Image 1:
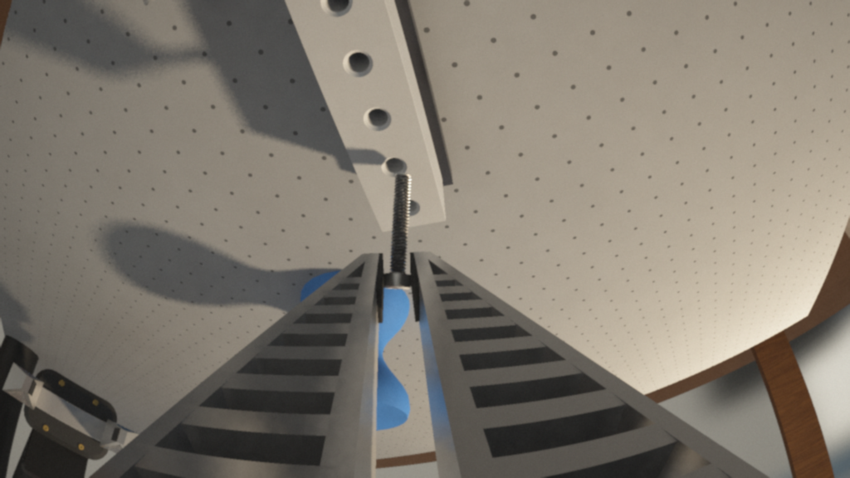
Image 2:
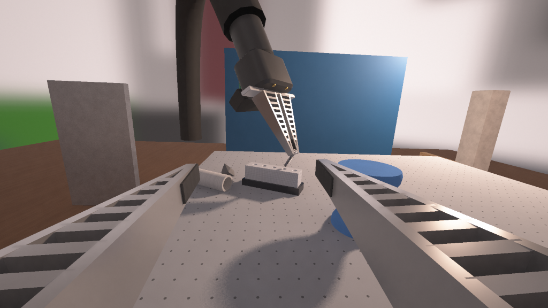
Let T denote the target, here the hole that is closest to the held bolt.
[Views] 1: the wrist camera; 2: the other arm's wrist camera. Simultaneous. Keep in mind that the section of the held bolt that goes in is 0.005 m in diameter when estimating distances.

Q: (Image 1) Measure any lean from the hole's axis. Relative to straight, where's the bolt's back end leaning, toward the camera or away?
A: It's leaning away from the camera.
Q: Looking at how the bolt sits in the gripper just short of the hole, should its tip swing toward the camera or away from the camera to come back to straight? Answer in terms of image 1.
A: Its tip should swing 33.1° away from the camera.
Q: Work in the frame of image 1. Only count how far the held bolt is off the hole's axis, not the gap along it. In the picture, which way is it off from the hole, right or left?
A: right
